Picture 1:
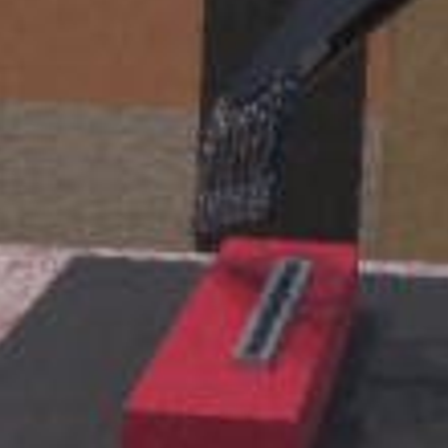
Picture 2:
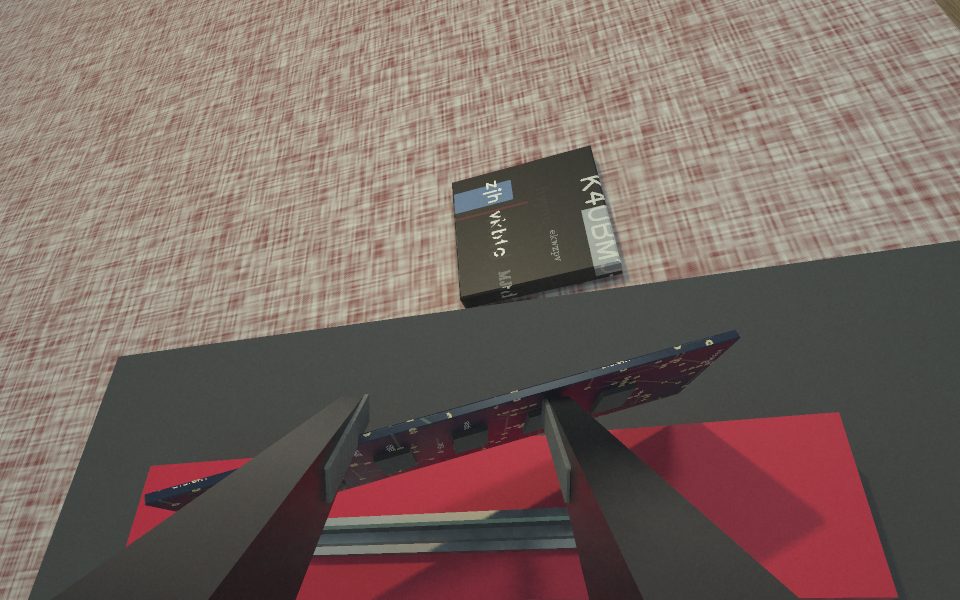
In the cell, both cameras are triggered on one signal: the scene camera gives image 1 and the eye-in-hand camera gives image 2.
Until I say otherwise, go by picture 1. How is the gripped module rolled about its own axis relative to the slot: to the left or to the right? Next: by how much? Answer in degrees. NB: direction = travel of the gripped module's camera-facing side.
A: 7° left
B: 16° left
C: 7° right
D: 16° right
D
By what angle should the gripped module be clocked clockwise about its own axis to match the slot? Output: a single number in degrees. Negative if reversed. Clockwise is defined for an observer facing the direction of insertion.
16
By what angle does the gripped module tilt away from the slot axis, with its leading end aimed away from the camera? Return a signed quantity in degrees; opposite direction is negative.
-16
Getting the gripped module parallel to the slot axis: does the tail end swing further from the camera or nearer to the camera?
Nearer
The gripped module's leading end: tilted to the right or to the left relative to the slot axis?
Left
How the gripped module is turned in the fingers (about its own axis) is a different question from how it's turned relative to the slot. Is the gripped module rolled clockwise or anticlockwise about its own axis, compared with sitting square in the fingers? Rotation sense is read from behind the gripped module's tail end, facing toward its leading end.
Anticlockwise
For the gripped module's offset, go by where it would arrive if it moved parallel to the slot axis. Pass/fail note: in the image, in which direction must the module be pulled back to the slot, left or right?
Right
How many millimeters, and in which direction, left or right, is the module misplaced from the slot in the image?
12 mm, left
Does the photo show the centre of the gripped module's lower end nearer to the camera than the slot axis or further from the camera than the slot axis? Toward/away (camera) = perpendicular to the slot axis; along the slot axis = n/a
Further
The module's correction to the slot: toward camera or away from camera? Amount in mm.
Toward camera, 12 mm.
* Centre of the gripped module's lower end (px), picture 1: (227, 226)
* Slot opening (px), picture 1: (274, 304)
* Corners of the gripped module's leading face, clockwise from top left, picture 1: (190, 234), (263, 216), (270, 217), (196, 235)
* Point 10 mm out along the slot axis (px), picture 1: (276, 262)
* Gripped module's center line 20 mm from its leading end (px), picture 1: (242, 143)
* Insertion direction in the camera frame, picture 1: [-0.03, 0.97, 0.24]
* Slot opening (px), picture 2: (436, 532)
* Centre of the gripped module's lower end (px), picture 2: (463, 451)
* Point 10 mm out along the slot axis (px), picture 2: (420, 523)
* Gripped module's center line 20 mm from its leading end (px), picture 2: (461, 431)
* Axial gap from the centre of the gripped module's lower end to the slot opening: 16 mm
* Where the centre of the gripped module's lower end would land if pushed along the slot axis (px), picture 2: (484, 471)
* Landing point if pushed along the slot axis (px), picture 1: (225, 291)
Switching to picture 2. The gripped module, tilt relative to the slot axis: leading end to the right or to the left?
Left
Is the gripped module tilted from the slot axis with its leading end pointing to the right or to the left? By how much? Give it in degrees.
17° left
